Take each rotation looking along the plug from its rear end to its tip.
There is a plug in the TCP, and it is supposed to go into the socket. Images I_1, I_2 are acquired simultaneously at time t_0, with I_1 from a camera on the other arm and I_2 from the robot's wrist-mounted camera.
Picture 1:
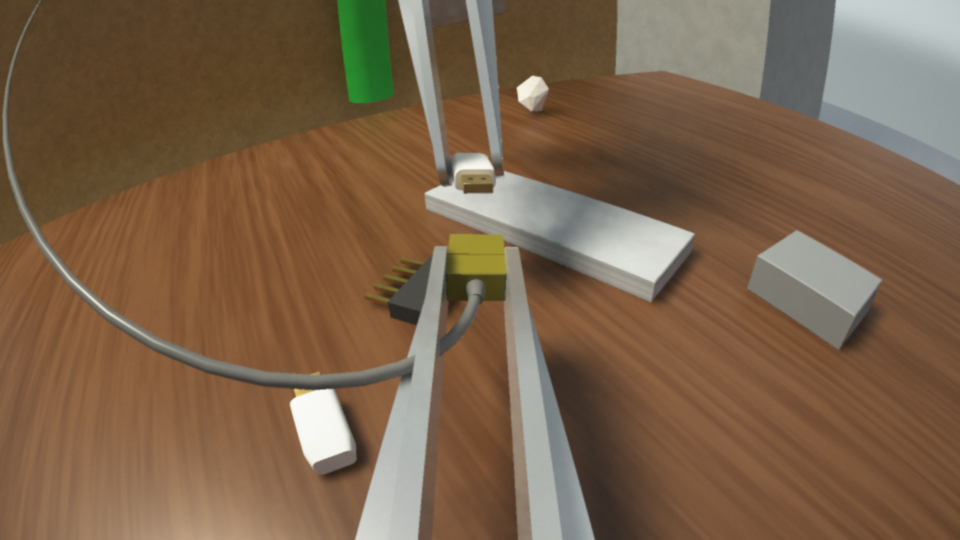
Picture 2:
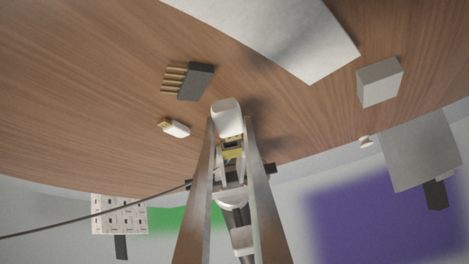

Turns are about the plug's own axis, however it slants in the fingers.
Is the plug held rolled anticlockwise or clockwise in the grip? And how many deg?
Anticlockwise, 11°
